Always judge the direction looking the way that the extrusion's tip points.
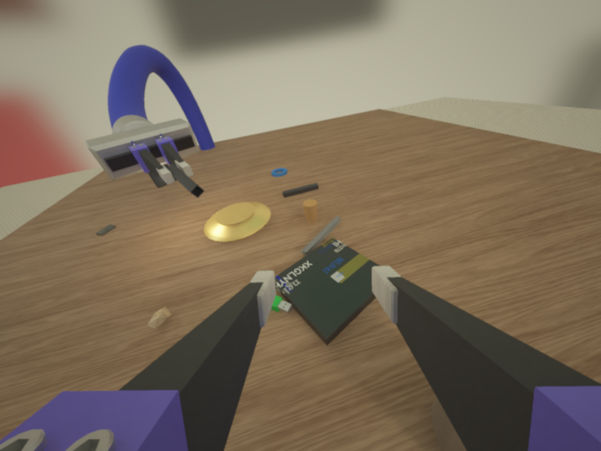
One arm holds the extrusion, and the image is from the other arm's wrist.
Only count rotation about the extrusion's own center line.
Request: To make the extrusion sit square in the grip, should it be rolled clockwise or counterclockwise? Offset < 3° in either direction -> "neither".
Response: Counterclockwise
